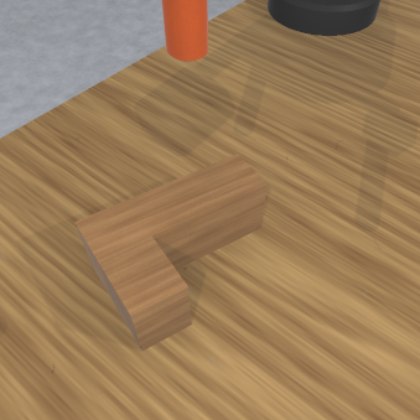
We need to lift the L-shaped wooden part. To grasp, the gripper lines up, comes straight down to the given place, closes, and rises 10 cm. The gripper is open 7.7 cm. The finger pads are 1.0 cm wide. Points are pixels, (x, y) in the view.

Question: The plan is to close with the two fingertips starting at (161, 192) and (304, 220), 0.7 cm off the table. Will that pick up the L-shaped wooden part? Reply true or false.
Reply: false
